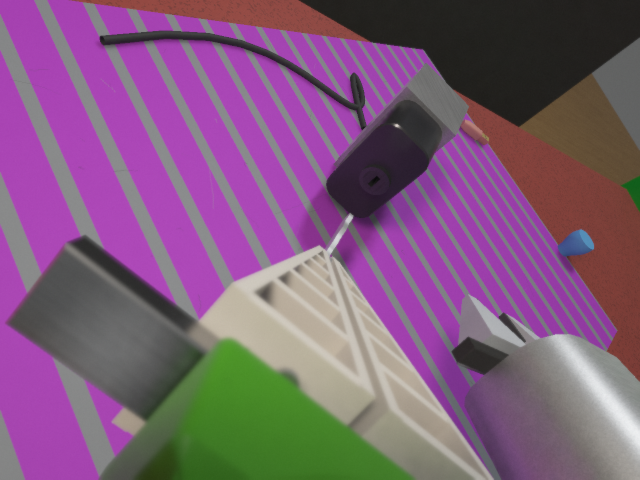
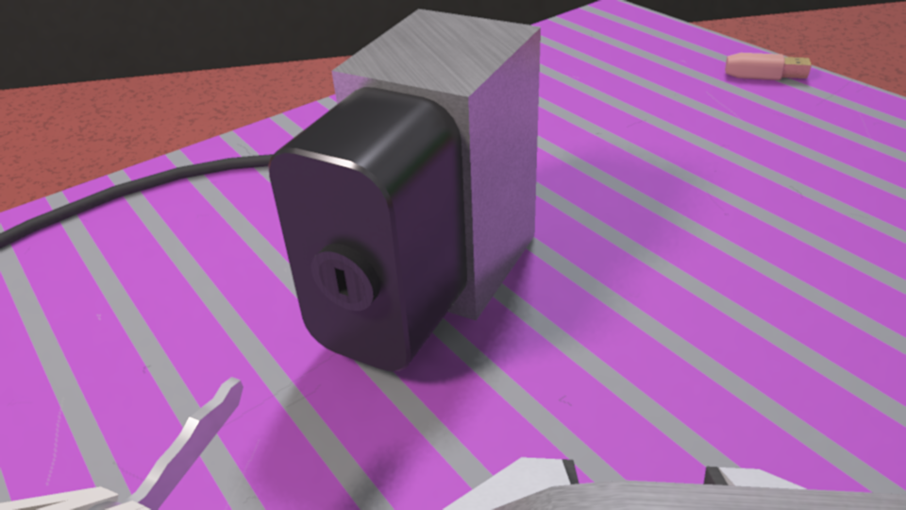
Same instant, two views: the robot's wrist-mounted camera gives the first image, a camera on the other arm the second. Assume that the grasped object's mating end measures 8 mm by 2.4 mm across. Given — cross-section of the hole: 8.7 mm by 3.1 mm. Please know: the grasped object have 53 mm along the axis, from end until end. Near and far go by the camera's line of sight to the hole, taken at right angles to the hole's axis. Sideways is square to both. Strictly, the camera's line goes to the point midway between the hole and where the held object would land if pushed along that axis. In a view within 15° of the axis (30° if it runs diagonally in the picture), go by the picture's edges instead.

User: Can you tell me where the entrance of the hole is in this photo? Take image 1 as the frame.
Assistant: [374, 181]

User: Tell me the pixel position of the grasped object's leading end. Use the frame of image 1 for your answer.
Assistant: [350, 215]

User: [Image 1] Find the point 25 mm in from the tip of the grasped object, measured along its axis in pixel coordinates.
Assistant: [331, 246]

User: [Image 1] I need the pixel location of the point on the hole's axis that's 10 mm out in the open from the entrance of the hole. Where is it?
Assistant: [368, 189]

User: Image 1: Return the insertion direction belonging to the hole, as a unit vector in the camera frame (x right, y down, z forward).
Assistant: [0.42, -0.59, 0.69]

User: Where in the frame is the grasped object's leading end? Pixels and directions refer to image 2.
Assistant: [237, 381]

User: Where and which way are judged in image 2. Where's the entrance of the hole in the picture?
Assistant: [341, 281]

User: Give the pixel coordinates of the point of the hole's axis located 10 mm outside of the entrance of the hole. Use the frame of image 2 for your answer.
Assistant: [319, 305]

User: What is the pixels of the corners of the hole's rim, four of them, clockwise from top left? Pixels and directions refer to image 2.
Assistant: [334, 267], [344, 270], [348, 296], [339, 292]

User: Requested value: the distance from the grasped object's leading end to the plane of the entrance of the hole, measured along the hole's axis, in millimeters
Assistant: 39.6 mm

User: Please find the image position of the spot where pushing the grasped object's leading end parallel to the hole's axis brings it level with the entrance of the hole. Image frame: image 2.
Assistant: [338, 276]

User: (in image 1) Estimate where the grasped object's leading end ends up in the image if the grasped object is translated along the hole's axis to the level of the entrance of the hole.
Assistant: [374, 178]

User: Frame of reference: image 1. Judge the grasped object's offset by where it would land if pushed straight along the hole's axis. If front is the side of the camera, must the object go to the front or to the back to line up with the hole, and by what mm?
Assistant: To the back, 1.8 mm.

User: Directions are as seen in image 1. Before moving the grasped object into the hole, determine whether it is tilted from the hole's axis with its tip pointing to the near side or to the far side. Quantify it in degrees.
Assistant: Near side, 5°

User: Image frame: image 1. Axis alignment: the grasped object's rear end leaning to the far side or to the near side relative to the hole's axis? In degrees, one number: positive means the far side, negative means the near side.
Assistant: 5
